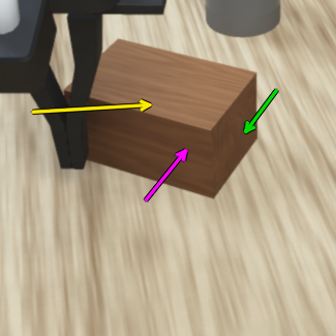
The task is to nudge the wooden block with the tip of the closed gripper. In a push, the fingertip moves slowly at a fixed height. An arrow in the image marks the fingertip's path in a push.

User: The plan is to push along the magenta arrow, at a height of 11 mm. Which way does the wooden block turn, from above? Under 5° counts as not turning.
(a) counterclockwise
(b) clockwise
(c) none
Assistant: a
